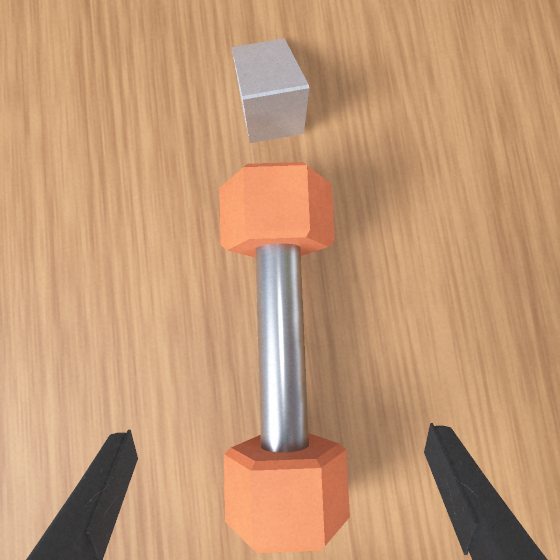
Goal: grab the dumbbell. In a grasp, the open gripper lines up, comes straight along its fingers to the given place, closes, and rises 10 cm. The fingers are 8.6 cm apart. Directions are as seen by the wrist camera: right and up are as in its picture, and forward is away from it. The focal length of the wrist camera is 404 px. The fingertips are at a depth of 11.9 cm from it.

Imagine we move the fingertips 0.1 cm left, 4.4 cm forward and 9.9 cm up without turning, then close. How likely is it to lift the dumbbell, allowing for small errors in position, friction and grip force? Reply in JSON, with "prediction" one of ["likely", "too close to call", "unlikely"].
{"prediction": "unlikely"}

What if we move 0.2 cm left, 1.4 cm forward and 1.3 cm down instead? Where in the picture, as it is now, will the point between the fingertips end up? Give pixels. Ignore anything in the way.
(275, 464)

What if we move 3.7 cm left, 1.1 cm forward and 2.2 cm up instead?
(166, 357)
